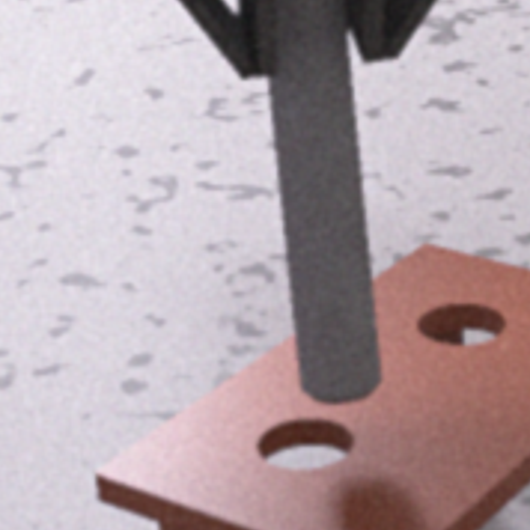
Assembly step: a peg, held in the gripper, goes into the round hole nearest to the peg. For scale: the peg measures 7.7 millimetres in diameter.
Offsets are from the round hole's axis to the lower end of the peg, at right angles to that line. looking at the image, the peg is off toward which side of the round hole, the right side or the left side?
the right side
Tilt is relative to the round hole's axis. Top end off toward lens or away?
away
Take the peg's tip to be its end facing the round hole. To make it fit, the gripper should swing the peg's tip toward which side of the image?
Left
